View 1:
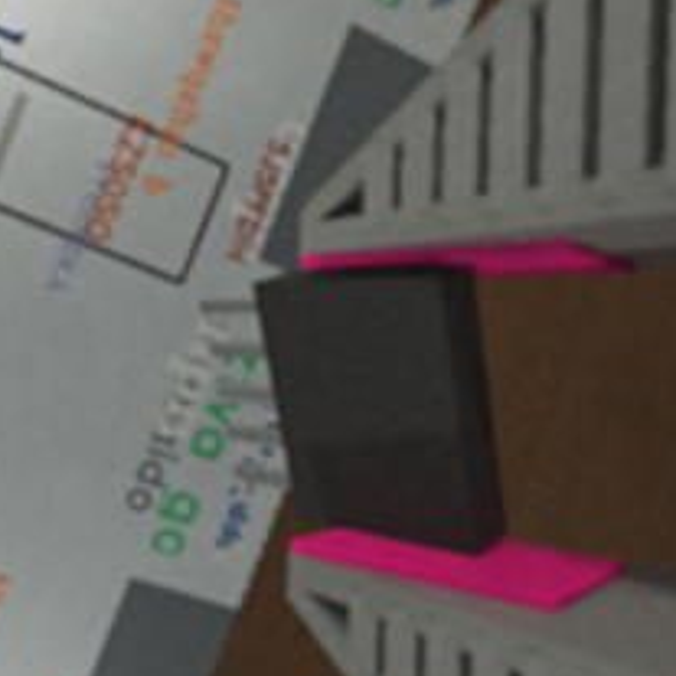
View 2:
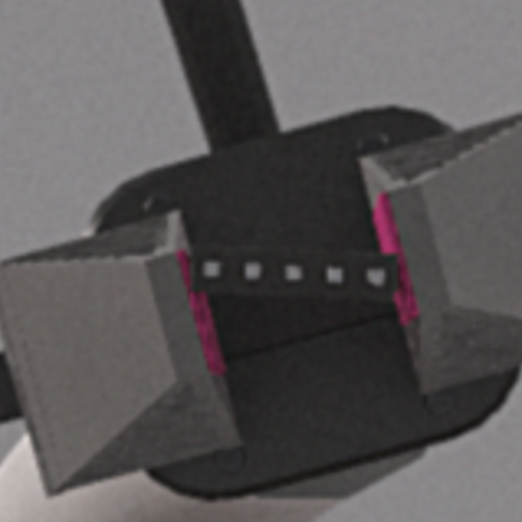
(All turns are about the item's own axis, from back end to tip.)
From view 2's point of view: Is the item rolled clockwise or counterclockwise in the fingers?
Clockwise
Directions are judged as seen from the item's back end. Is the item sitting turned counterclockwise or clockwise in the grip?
Counterclockwise
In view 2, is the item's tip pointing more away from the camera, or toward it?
Toward
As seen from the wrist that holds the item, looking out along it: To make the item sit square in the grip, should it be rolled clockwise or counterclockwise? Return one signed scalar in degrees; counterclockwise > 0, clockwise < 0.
-18
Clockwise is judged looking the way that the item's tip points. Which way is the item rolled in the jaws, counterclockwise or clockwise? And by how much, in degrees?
Counterclockwise, 18°
